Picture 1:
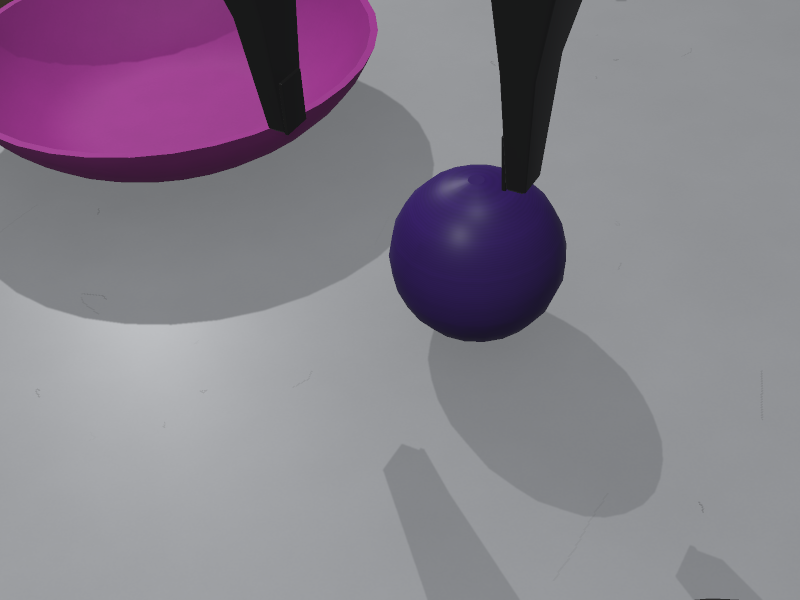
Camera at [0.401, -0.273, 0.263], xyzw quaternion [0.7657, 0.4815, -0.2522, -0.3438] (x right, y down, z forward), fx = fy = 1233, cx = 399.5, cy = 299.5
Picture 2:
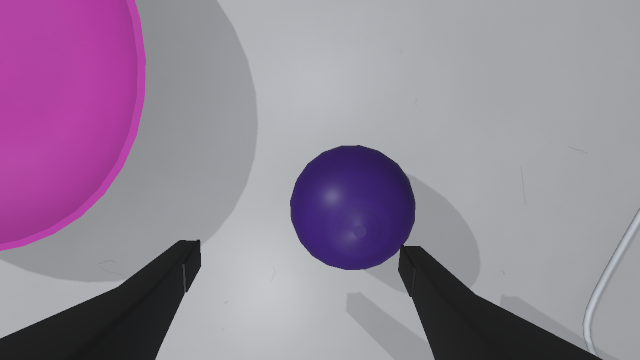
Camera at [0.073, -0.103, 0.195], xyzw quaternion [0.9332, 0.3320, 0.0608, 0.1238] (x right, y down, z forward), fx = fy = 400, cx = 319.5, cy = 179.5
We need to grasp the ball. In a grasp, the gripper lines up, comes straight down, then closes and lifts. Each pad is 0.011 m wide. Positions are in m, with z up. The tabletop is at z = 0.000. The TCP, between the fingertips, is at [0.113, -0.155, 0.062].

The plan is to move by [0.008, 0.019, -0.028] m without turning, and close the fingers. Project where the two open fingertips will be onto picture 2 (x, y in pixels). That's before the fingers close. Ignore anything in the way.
[259, 202] and [427, 206]

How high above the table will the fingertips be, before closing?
0.034 m

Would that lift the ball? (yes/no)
yes

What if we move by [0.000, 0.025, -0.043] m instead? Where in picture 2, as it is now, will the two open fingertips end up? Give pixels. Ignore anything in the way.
[257, 170] and [415, 175]

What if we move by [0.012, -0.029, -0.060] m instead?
[216, 254] and [353, 257]
